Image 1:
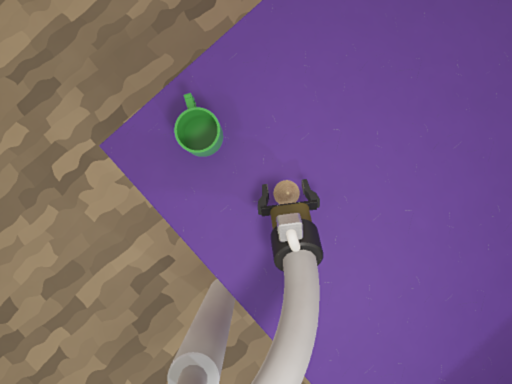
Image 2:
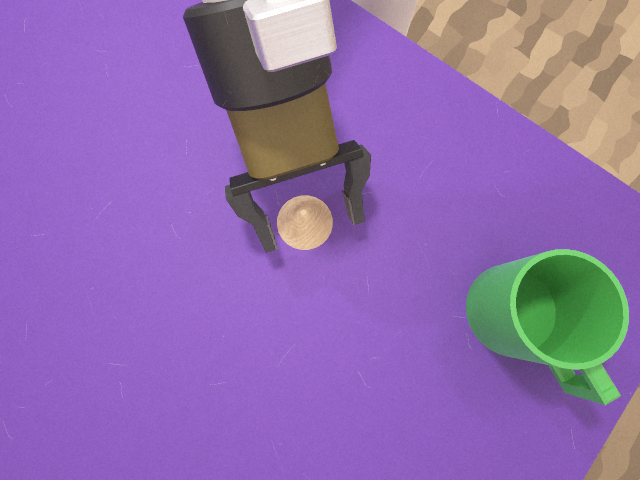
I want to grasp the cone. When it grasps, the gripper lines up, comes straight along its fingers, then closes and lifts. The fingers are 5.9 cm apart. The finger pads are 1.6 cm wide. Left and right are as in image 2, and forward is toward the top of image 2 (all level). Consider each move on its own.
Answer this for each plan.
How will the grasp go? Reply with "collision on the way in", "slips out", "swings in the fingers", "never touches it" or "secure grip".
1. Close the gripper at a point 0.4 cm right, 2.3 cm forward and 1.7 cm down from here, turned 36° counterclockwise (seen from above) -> collision on the way in
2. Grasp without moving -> slips out
